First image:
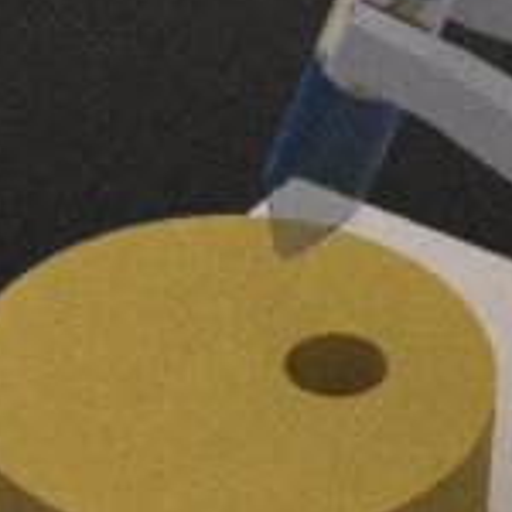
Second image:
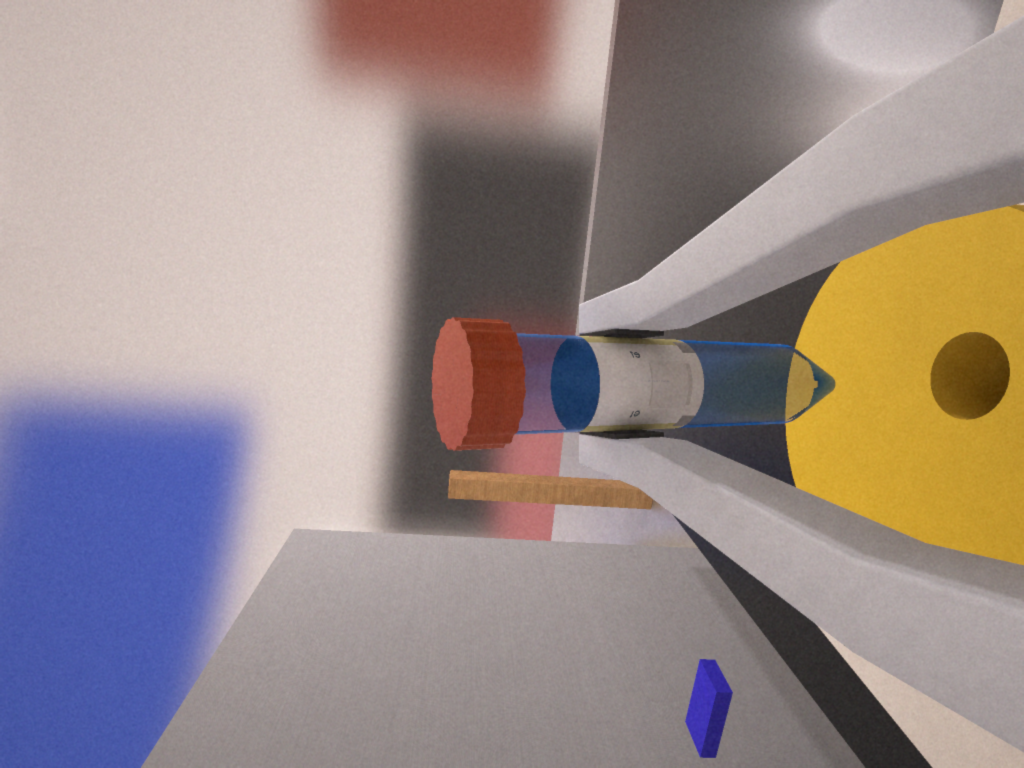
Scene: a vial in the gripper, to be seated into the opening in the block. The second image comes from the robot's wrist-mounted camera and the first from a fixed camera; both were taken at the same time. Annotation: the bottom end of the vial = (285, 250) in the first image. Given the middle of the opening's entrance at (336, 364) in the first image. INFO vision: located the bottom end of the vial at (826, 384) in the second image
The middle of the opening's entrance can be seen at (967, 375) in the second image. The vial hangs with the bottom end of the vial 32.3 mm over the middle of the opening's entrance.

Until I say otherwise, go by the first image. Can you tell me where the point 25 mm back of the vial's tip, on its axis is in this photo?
(320, 169)

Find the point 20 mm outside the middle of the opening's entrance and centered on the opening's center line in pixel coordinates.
(337, 292)

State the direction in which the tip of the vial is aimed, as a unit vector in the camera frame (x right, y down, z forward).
[-0.29, 0.58, 0.76]

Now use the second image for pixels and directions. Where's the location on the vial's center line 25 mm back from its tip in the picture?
(762, 384)

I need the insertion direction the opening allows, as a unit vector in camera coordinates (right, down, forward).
[0.99, 0.07, 0.09]

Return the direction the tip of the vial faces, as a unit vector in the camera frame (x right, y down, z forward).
[0.91, 0.00, 0.41]

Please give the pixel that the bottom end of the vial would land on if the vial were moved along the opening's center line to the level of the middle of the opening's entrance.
(932, 392)

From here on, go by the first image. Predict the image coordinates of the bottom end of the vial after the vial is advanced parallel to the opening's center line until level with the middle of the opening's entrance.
(284, 368)

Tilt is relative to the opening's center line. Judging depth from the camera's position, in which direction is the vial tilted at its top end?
Toward the camera's position

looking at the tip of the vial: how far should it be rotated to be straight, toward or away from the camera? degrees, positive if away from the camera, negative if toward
-9°

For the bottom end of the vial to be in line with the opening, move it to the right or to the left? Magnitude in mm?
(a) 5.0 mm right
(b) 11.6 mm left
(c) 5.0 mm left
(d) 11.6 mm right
d

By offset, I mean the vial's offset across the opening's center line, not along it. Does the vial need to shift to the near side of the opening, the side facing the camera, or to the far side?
far

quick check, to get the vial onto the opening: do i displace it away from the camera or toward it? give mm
away from the camera, 1.5 mm

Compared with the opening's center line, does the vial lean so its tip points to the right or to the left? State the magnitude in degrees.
17 degrees left

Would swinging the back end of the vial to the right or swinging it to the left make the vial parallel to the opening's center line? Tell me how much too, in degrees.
17 degrees left

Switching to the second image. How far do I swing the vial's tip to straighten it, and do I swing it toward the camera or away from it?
19°, toward the camera
